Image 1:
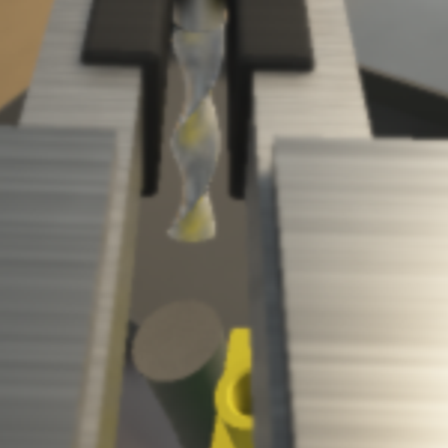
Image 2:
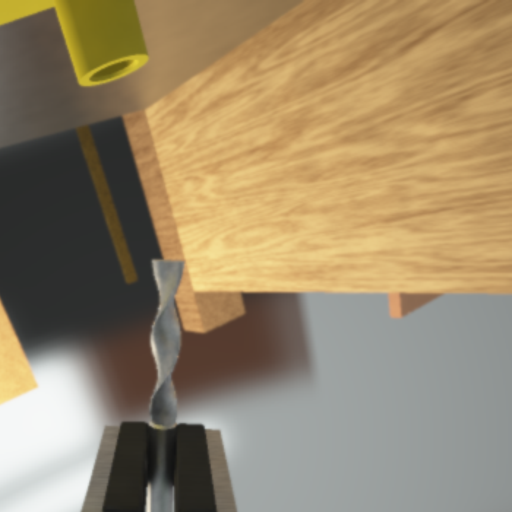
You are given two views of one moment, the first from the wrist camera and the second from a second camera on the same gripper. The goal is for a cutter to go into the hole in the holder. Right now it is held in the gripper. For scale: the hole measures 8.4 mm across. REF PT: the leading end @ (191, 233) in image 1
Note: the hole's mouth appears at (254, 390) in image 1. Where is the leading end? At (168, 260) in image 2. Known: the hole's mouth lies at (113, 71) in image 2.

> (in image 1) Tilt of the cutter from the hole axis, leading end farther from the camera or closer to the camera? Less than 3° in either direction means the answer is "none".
farther
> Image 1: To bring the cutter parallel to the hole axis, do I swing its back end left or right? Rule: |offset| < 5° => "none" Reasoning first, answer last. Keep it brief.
Leading end at (191, 233)
30 mm back along its center line: (197, 72)
If it were straight, that would be at (126, 79)
The difference has a component of 67.0 px right
At about 7.27 px/mm, that's 67.0 / 7.27 = 9.2 mm
Its back end leans asin(9.2 / 30) = 18° that way, so its leading end points left
Final answer: left
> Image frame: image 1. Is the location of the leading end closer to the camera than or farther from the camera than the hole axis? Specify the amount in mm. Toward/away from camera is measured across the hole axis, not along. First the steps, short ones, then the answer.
Image 1: leading end at (191, 233), hole at (254, 390)
Image 2: leading end at (168, 260), hole at (113, 71)
Let g be the gap along the axis, d the offset away from image 1's camera, and s the offset to the right in image 1
s ≈ 0.6 mm
In image 1 it looks 23.2 mm out along the axis: 0.64 g + 0.77 d = 23.2
In image 2 it looks 34.2 mm out along the axis: 0.98 g + 0.18 d + 0.07 s = 34.2
Solving: g = 34.6 mm, d = 1.4 mm
Final answer: farther, 1.4 mm
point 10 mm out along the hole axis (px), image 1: (237, 350)
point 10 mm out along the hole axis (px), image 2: (131, 132)
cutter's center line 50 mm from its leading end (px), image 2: (161, 460)
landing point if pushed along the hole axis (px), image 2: (114, 73)
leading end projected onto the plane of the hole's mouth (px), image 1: (253, 381)
